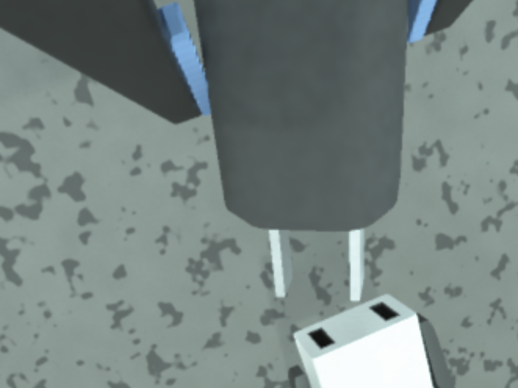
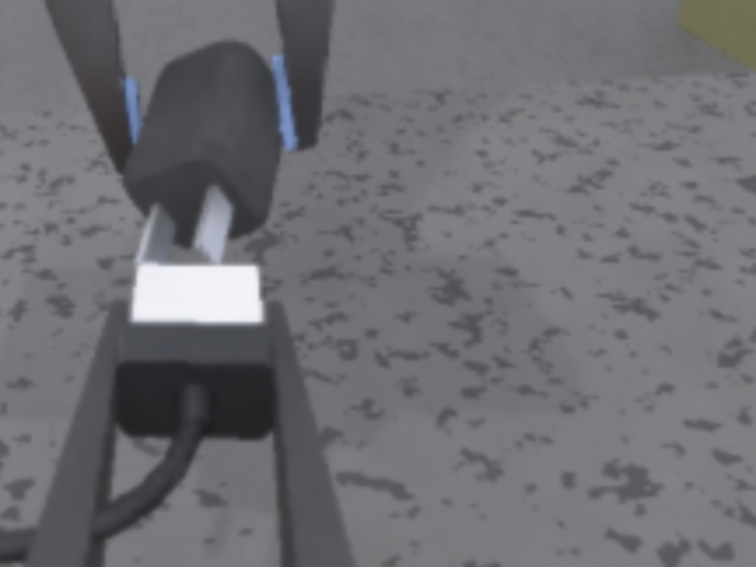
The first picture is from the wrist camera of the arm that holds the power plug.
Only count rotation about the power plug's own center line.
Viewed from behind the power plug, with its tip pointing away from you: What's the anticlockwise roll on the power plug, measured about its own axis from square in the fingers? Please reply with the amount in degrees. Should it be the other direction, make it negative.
-22.3

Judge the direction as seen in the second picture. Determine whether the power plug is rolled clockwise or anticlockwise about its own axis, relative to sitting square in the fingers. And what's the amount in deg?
Anticlockwise, 22.3°
